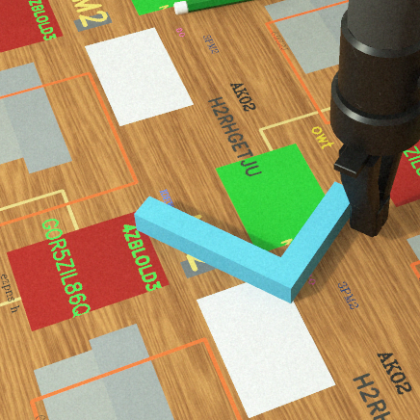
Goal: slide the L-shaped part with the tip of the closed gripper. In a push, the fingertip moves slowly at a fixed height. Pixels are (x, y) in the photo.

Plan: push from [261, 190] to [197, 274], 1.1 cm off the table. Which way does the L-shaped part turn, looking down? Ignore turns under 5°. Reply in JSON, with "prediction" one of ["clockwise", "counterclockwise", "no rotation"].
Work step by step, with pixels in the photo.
In the photo, it goes mostly down.
The center of mass is at [257, 242].
The push's line passes left of the center of mass.
Pushing down, left of the center of mass, turns it counterclockwise.
Answer: {"prediction": "counterclockwise"}
